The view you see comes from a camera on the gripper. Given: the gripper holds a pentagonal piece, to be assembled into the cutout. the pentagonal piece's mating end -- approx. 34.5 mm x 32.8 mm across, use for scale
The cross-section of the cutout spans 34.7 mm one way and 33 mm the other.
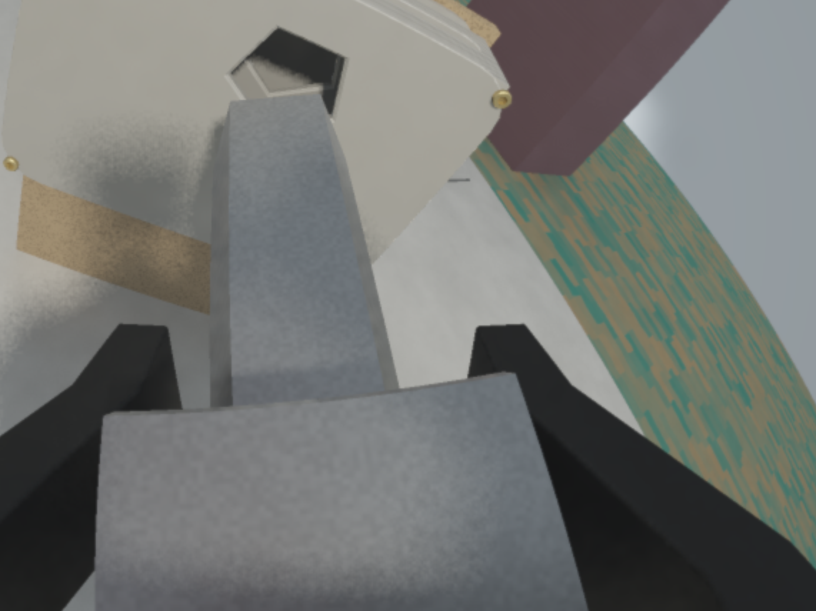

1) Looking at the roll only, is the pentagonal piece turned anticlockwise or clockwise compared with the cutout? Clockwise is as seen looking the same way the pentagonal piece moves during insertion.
anticlockwise

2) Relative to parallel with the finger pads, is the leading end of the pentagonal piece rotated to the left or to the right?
left

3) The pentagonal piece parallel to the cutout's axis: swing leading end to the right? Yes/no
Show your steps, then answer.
Leading end at (278, 143)
50 mm back along its center line: (295, 304)
If it were straight, that would be at (262, 304)
The difference has a component of 32.9 px to the right
At about 5.29 px/mm, that's 32.9 / 5.29 = 6.2 mm
Its rear end leans asin(6.2 / 50) = 7° that way, so its leading end points to the left
Answer: yes

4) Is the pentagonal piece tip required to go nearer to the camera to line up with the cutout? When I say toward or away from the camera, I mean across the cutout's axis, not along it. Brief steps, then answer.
Leading end at (278, 143), cutout at (289, 84)
Gap along the axis ≈ 28.4 mm
Pushed straight in, it lands at (284, 85)
Its miss has a component of 2.2 px further from the camera
Scale that way ≈ 2.88 px/mm
Offset = 2.2 / 2.88 = 0.8 mm
Answer: yes
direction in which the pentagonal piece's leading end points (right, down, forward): [-0.12, -0.71, 0.70]
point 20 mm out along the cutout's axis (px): (285, 122)
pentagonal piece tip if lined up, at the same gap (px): (283, 141)
